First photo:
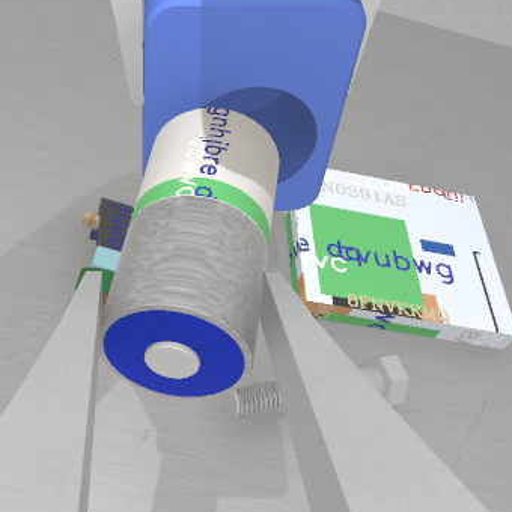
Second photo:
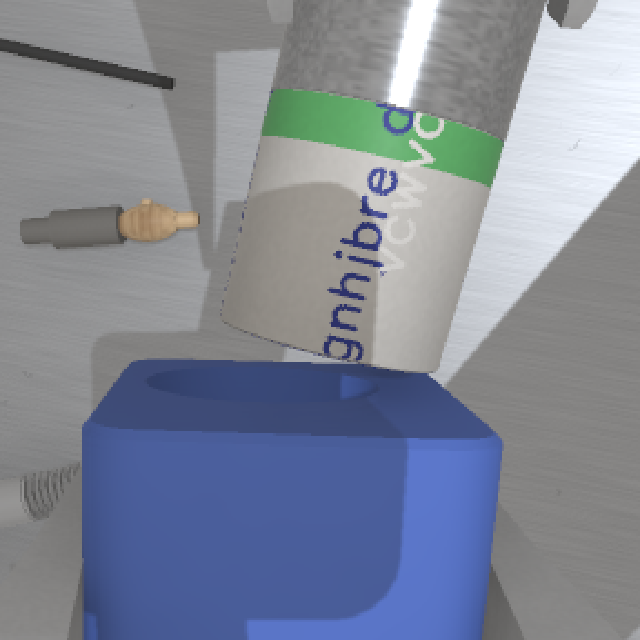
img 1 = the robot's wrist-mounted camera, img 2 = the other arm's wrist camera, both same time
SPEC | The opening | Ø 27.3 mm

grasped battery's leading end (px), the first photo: (214, 160)
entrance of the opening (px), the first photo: (249, 143)
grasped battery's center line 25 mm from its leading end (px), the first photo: (196, 247)
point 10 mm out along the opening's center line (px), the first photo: (254, 175)
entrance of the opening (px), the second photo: (261, 382)
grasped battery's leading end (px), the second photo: (327, 345)
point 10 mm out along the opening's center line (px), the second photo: (265, 295)
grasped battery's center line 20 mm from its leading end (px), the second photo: (373, 168)
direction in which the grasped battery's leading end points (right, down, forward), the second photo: [-0.22, 0.93, 0.30]
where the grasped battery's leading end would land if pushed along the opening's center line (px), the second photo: (324, 383)
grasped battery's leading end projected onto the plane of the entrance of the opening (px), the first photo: (213, 146)
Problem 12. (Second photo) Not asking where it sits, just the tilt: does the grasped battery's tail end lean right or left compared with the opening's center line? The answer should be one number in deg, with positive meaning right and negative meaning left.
11.4
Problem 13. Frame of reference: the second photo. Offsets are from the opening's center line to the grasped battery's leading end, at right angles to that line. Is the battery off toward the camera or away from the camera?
away from the camera
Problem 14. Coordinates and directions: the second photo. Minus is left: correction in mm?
-7 mm
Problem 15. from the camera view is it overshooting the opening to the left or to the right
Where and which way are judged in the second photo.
to the right
